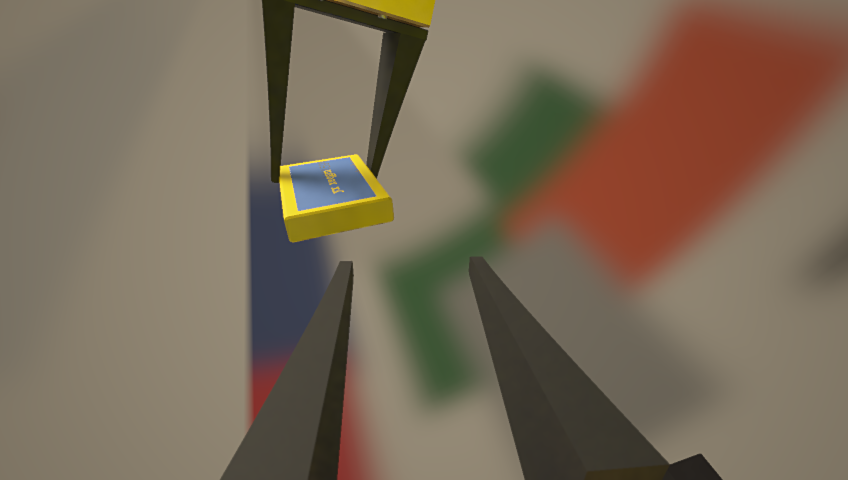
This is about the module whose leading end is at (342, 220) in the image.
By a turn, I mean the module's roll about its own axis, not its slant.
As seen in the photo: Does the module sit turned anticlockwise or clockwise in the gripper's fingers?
anticlockwise
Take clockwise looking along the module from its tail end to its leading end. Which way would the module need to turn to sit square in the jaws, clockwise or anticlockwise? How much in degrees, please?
16.9° anticlockwise
